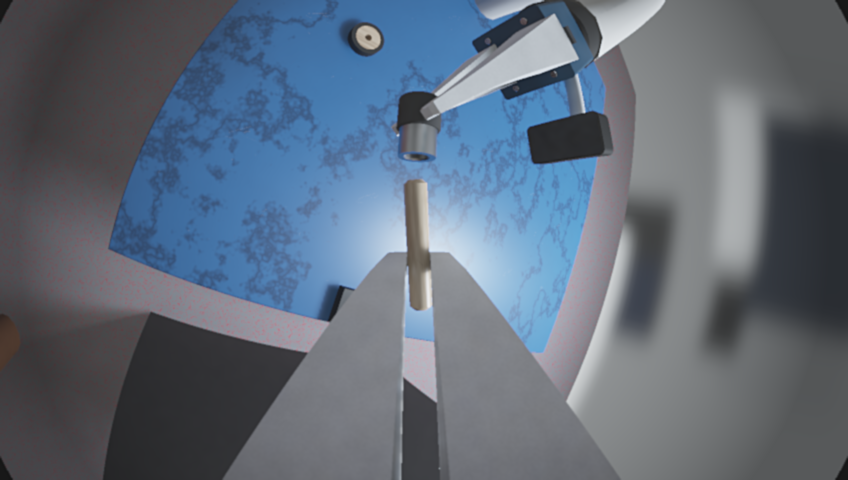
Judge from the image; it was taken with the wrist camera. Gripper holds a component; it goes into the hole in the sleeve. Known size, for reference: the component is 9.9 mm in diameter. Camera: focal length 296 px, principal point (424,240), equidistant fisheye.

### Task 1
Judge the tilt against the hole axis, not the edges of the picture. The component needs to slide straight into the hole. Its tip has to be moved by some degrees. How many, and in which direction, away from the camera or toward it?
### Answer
6.2 degrees, away from the camera.
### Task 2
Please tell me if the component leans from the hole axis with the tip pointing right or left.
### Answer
Left
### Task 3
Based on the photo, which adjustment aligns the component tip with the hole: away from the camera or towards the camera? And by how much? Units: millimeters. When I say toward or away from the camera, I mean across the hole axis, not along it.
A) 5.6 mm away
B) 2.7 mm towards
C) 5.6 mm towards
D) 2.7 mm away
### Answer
A
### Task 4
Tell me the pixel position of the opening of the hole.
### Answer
(416,157)
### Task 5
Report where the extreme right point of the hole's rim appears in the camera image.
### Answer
(428,158)
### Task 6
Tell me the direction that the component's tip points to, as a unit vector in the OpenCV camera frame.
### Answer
[-0.04, -0.99, -0.12]
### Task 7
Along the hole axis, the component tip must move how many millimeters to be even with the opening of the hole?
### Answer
11.5 mm
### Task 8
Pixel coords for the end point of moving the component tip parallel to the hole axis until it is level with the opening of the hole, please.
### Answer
(416,153)
